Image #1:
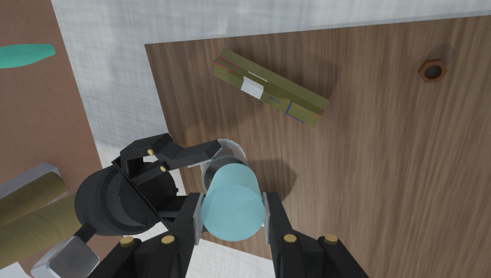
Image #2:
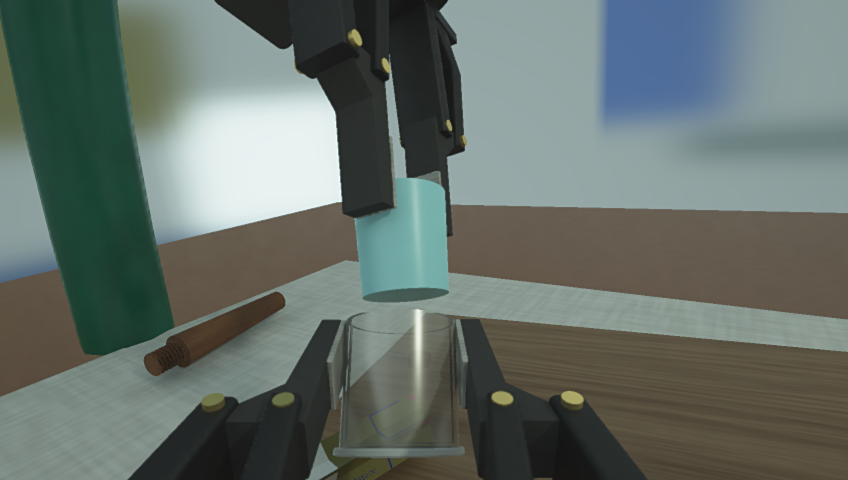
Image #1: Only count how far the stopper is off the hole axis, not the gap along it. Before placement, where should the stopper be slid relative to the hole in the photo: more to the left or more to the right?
It should be slid more to the left.
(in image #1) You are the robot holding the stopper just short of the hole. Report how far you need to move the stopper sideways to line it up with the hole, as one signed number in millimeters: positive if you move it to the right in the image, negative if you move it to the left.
-4 mm
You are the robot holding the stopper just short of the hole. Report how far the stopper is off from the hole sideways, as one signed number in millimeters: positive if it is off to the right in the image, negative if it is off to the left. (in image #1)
+4 mm
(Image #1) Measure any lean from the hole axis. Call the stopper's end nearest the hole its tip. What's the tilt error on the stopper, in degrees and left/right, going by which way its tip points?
9° right
